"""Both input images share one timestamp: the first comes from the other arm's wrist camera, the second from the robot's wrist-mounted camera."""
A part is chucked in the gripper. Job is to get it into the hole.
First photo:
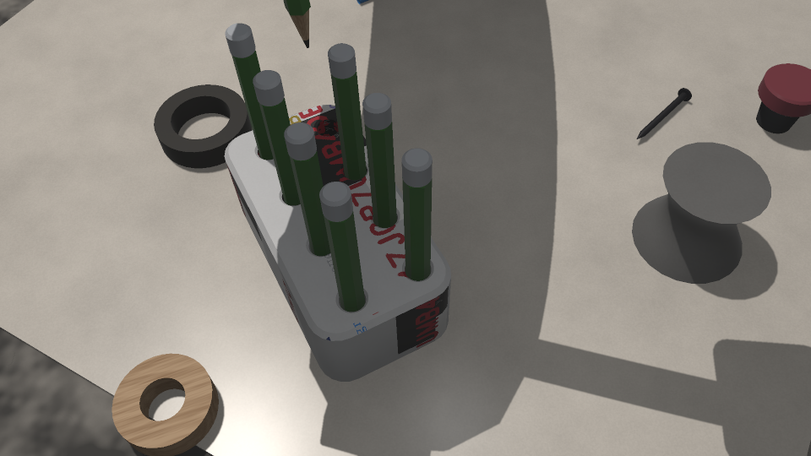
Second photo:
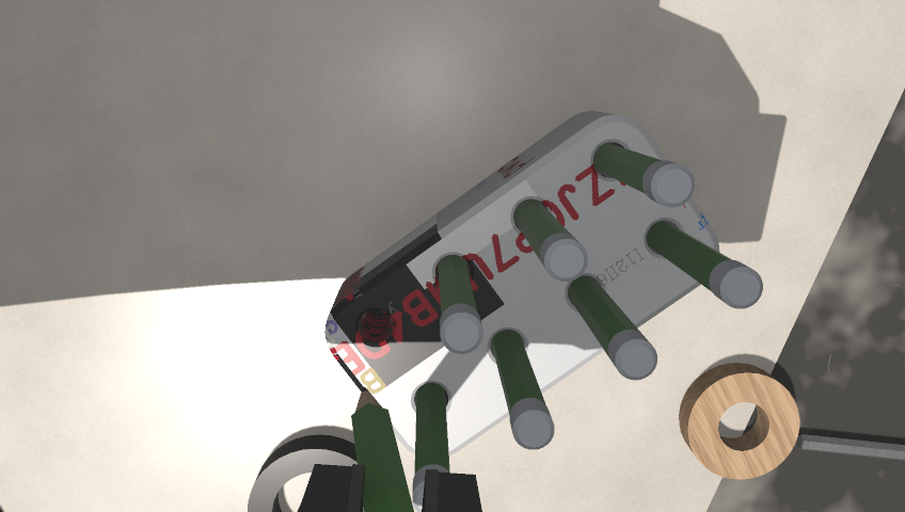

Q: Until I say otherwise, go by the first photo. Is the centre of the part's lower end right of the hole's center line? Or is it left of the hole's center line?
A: left
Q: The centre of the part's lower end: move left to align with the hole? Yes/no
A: no
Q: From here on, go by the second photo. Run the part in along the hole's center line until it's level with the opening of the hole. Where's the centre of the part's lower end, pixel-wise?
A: (374, 338)
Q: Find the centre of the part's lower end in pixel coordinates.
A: (364, 388)
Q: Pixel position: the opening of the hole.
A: (375, 327)
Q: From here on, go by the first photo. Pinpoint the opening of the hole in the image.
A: (327, 126)
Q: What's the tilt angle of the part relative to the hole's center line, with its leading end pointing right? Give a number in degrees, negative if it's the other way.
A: 3
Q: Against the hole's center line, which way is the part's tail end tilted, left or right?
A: left
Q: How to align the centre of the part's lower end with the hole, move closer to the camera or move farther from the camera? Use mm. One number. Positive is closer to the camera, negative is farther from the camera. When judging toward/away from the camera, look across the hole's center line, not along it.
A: 1.3
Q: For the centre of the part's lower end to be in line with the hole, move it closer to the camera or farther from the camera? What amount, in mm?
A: closer, 1.3 mm
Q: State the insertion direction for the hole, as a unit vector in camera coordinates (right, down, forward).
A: [0.02, 0.57, 0.82]
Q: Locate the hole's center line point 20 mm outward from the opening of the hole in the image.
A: (322, 91)
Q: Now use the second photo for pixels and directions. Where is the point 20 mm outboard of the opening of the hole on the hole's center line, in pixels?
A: (371, 348)
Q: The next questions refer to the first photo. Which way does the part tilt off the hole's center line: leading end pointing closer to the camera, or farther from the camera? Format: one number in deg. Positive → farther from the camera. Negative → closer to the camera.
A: 7
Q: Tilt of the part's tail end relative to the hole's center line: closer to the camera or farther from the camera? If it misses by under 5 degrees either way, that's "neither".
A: closer
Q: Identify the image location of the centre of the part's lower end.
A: (307, 47)
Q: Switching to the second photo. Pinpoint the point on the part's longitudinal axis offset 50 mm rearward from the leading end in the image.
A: (383, 486)
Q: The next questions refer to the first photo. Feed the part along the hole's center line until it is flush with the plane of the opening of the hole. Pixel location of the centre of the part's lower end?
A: (320, 125)
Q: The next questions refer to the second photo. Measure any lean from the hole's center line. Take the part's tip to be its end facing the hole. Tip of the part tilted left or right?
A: Left
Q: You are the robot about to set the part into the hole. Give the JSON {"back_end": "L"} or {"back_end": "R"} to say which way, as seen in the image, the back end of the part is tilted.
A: {"back_end": "R"}
